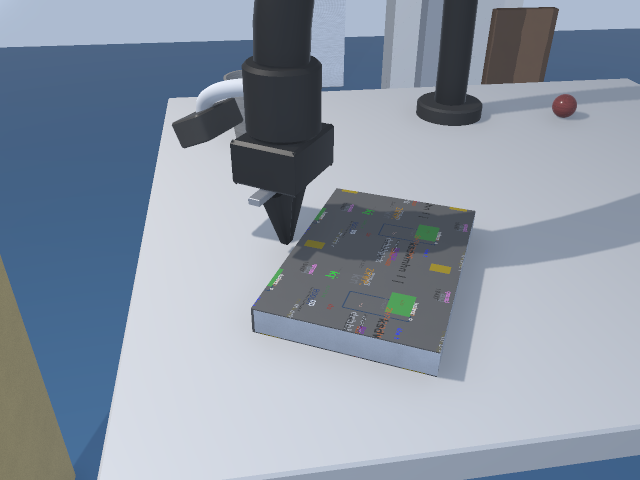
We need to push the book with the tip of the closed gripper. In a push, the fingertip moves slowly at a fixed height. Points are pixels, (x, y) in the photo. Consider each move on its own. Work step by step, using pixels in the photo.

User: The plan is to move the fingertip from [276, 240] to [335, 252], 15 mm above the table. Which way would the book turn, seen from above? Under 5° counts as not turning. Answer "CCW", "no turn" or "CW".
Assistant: Center of mass: [377, 264]
Looking along the push, its line passes 1 mm right of the center of mass.
That leaves almost no lever to turn it.
Answer: no turn

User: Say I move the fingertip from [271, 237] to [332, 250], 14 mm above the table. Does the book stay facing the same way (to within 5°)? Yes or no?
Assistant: Center of mass: [377, 264]
Looking along the push, its line passes 2 mm left of the center of mass.
That leaves almost no lever to turn it.
Answer: Yes

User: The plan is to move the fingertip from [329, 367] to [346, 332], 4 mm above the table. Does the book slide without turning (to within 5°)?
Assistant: Center of mass: [377, 264]
Looking along the push, its line passes 1 mm right of the center of mass.
That leaves almost no lever to turn it.
Answer: Yes.
